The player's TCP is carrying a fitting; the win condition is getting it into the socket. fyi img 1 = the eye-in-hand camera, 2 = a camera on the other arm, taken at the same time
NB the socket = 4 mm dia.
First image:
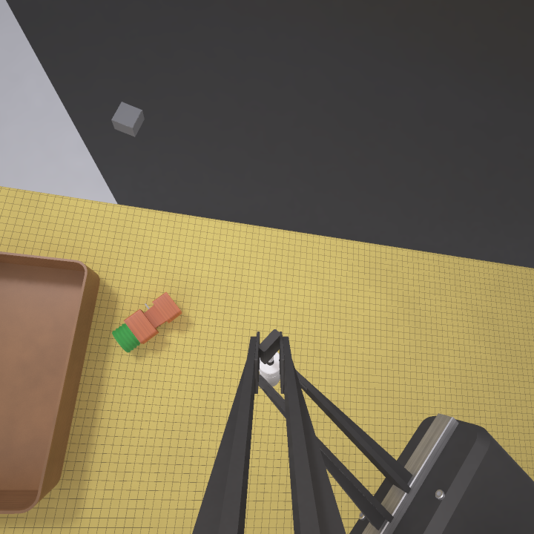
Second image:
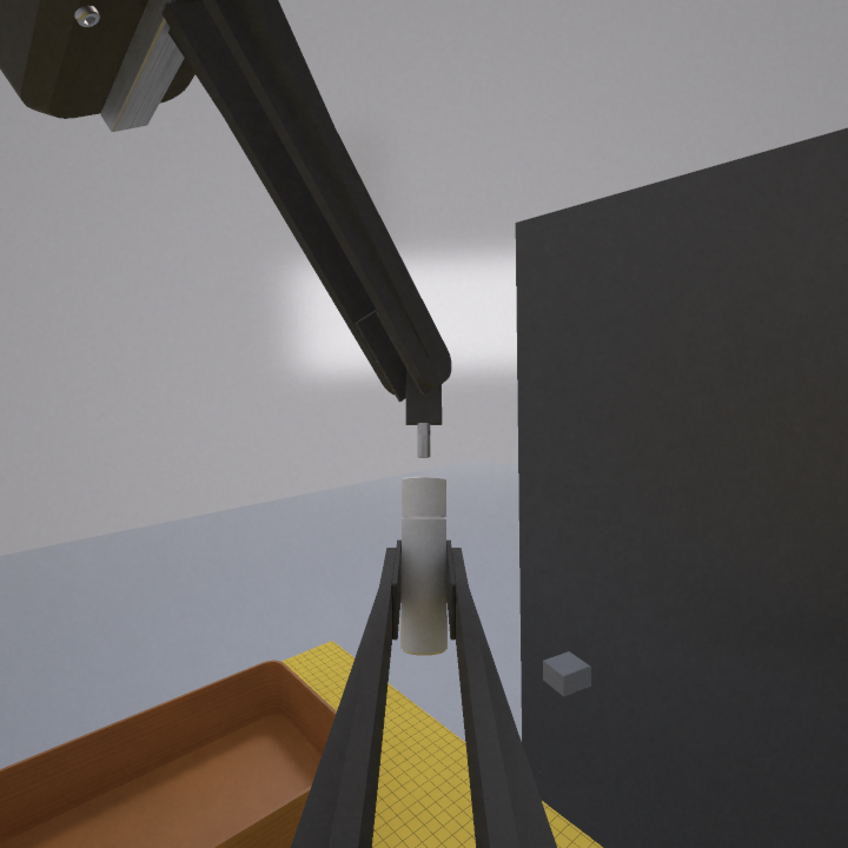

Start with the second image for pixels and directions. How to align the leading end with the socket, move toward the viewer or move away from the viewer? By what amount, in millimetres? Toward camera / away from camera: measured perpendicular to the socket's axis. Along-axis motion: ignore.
0 mm
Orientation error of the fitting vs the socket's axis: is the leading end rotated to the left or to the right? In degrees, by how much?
0 degrees
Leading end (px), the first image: [269, 358]
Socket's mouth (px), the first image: [270, 361]
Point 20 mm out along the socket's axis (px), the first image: [270, 351]
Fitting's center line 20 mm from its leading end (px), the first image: [269, 348]
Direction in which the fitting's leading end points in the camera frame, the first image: [0.01, 0.47, 0.88]
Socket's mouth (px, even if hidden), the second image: [423, 478]
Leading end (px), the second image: [423, 457]
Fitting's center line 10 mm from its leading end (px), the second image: [423, 421]
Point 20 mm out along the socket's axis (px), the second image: [423, 406]
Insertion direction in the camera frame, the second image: [0.00, 0.98, -0.20]
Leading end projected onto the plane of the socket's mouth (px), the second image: [423, 478]
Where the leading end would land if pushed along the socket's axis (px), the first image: [269, 361]
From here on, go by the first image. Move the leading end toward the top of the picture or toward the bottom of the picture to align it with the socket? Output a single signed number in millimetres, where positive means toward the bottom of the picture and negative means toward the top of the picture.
0
